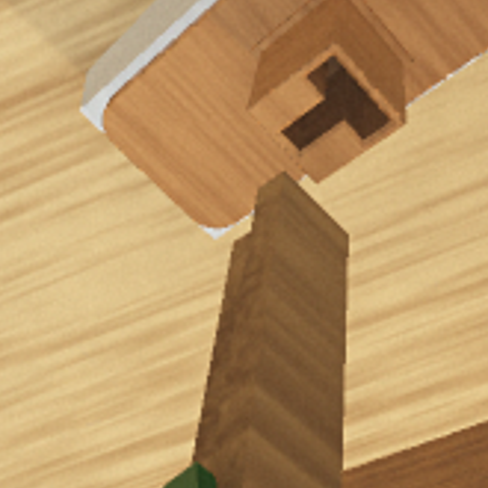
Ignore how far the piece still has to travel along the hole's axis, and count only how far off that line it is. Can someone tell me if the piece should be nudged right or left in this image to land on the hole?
It should be nudged right.
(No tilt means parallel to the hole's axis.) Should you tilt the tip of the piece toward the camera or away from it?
away
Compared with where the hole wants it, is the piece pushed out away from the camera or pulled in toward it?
Pushed out
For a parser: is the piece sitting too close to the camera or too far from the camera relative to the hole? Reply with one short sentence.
It is too far from the camera.
